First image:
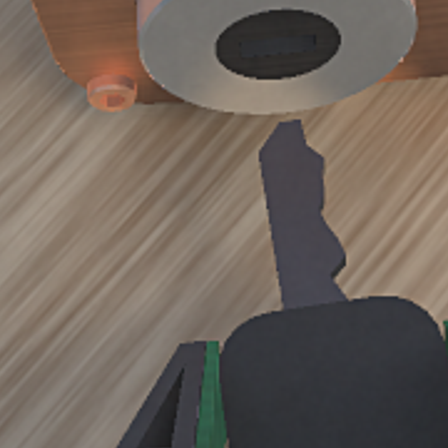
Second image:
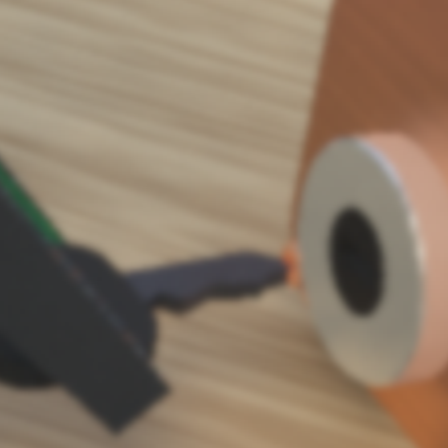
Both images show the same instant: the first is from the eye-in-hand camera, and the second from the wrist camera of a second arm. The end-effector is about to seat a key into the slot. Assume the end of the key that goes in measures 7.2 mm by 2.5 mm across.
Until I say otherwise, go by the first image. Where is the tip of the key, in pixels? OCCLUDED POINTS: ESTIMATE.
(290, 126)

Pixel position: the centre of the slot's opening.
(277, 45)

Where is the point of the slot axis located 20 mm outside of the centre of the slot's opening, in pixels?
(294, 218)

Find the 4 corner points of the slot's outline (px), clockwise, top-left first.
(238, 41), (315, 33), (315, 50), (241, 57)

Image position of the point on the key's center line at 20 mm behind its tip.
(321, 309)

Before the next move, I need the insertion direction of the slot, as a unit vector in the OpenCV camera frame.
[-0.06, -0.92, 0.38]

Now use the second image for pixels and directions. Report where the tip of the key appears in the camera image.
(284, 271)

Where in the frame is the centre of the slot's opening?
(356, 262)

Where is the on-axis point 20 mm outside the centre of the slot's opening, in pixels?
(203, 281)

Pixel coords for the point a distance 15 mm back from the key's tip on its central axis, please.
(171, 291)

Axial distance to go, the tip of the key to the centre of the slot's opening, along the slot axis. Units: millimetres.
9.9 mm

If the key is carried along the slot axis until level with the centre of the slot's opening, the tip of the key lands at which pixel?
(359, 261)

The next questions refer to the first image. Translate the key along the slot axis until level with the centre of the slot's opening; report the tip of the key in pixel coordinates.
(282, 43)

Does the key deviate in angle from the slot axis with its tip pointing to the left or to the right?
left

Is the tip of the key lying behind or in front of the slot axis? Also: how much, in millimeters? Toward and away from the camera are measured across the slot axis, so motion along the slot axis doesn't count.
0.3 mm in front
